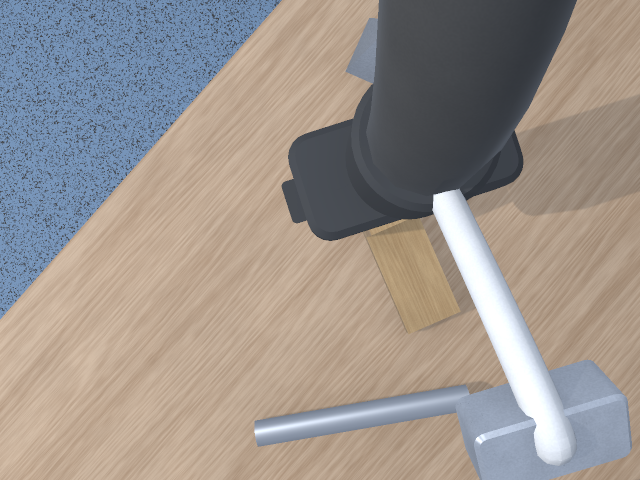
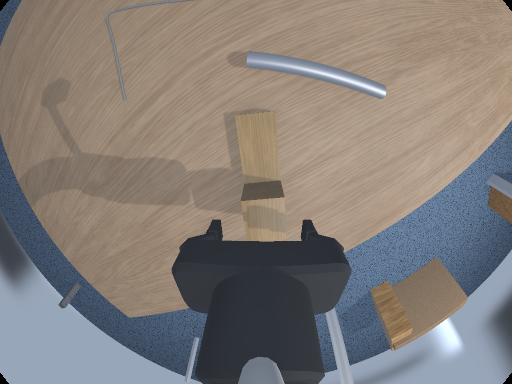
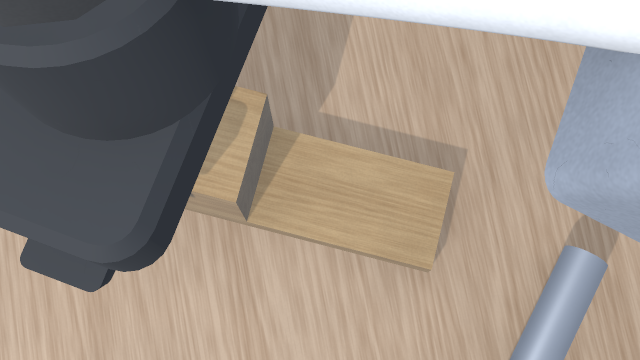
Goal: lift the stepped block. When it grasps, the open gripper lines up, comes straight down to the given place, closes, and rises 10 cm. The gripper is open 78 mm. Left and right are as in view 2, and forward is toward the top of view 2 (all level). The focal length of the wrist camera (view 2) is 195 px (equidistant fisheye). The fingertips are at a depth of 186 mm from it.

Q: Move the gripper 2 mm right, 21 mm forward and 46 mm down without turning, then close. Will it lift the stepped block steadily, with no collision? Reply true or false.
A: true
